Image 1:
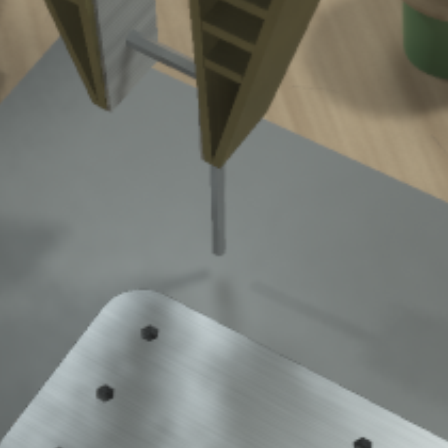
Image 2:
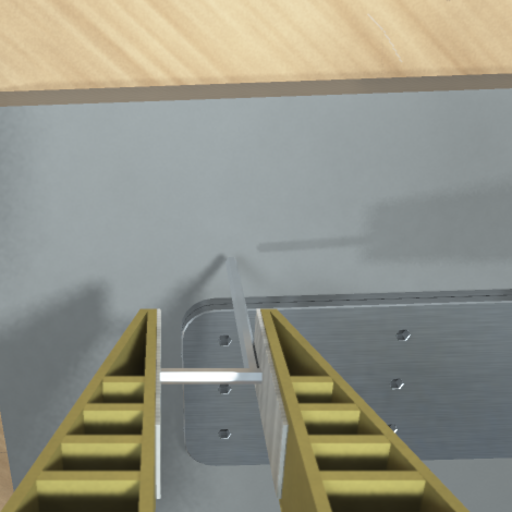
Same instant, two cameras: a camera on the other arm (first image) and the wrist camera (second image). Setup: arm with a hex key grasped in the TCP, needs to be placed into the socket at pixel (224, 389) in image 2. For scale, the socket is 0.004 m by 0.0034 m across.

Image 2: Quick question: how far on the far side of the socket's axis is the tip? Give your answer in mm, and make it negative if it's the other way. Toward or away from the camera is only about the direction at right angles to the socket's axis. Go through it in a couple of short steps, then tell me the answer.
Image 2: tip at x=231, y=261, socket at x=224, y=389
Image 1: tip at x=219, y=251, socket at x=105, y=393
Let g be the gap along the axis, d the offset away from image 2's camera, and s the offset to the right in image 2
s ≈ 7.4 mm
In image 2 it looks -33.8 mm out along the axis: 0.59 g + 0.81 d - 0.02 s = -33.8
In image 1 it looks 25.6 mm out along the axis: 0.48 g - 0.71 d - 0.52 s = 25.6
Solving: g = 0.0 mm, d = -41.5 mm
Answer: -41.5
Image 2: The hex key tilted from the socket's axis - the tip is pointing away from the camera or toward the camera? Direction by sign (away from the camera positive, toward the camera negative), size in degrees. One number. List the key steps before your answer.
If it were straight, the hex key would be seen about 26° from end-on
It's seen about 26° from end-on
Its tail end leans 26 - 26 = 0°
Answer: 0
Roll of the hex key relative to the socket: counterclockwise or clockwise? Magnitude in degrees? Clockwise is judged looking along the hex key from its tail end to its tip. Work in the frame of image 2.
Can't tell exactly from this view: probably between 12° clockwise and 17° counterclockwise. A closer look or another angle would help.
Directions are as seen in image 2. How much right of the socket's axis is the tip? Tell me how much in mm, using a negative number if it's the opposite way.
7.4
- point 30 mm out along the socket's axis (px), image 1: x=89, y=317
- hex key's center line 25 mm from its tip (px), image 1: x=217, y=180
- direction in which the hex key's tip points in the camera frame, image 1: [0.05, 0.46, 0.88]
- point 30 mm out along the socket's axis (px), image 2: x=233, y=456
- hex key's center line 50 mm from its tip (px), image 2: x=251, y=364
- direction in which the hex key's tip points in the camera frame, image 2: [0.00, -0.45, 0.89]
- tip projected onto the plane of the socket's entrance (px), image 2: x=231, y=261
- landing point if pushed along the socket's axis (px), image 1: x=219, y=251
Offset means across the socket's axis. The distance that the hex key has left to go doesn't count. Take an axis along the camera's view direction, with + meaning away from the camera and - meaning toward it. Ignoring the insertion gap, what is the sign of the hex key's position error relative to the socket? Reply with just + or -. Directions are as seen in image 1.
+
